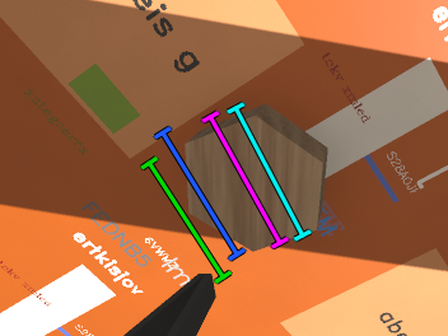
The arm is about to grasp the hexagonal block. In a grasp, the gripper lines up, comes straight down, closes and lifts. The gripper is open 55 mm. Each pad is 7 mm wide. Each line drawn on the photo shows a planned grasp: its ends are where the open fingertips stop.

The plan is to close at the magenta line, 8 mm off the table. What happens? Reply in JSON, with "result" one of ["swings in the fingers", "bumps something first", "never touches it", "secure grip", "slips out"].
{"result": "secure grip"}
